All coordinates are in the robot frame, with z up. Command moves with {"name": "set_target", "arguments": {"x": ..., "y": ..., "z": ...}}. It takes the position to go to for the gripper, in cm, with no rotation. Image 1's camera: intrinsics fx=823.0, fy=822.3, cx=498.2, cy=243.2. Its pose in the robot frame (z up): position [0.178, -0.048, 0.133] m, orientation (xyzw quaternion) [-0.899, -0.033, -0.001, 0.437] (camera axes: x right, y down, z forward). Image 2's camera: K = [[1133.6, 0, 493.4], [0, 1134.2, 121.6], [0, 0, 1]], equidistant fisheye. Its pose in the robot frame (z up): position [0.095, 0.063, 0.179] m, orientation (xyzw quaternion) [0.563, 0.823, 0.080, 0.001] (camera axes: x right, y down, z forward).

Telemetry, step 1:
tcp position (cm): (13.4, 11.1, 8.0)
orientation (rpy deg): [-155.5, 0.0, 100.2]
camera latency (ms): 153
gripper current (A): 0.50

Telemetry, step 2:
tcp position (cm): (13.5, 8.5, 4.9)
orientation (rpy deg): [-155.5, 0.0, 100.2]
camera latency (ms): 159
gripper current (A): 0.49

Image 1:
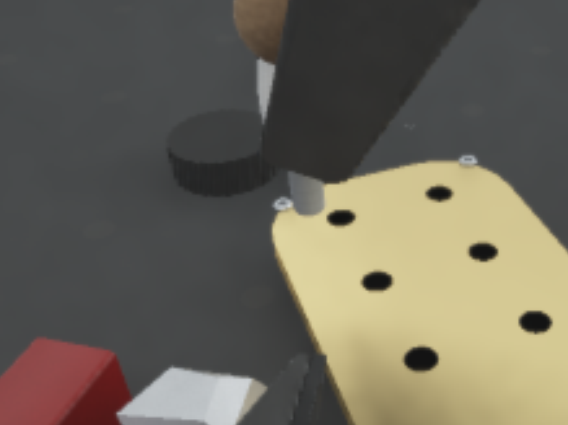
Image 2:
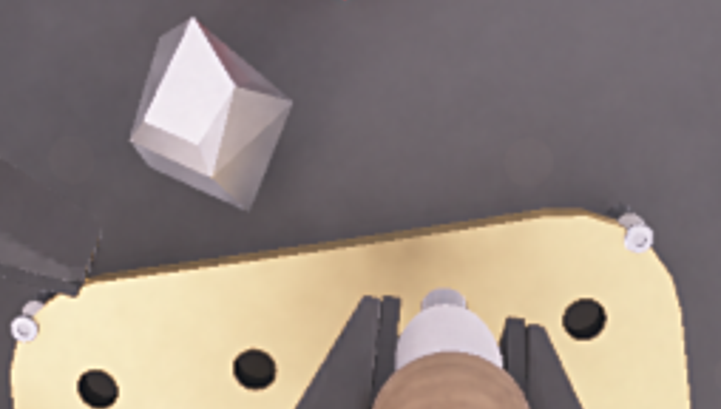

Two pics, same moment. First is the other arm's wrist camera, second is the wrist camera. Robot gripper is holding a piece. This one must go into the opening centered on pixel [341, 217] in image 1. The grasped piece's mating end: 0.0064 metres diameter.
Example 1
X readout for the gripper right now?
13.5 cm
